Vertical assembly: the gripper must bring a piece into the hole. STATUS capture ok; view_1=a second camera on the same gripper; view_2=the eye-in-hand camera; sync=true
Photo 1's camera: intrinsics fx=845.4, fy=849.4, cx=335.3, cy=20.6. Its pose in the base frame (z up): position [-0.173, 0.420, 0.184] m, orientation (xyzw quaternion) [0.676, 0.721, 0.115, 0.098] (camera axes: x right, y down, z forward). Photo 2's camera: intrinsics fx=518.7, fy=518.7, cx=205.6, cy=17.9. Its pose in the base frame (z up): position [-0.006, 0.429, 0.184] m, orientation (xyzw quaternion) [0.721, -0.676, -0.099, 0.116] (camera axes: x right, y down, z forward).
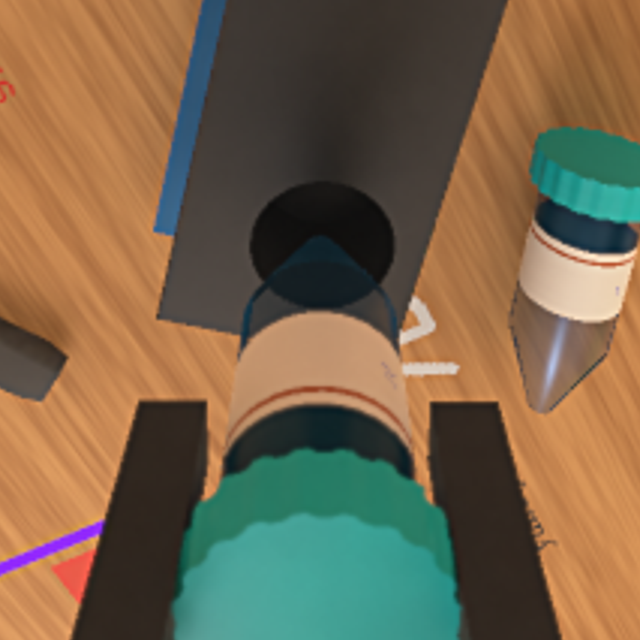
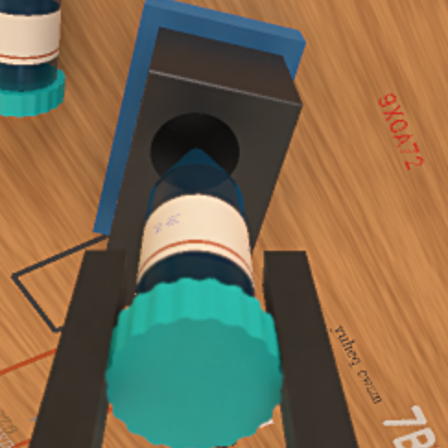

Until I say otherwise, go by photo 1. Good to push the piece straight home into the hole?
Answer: Yes. It's lined up and straight, so guide it straight in.
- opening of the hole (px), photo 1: [322, 247]
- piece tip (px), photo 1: [320, 250]
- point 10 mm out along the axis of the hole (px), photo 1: [322, 280]
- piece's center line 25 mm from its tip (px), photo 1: [319, 344]
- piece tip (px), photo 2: [196, 157]
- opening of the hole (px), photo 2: [194, 153]
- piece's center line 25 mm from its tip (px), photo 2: [195, 214]
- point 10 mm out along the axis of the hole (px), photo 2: [194, 173]
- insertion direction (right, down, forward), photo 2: [-0.01, -0.30, 0.95]
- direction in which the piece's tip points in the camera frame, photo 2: [-0.01, -0.30, 0.95]
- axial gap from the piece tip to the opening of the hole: 0.18 cm
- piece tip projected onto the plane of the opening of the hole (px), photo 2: [196, 154]
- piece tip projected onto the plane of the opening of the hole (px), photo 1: [320, 245]
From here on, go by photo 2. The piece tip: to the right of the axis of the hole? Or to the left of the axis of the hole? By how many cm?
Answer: right, 0.04 cm
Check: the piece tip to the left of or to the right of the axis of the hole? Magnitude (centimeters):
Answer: right, 0.04 cm
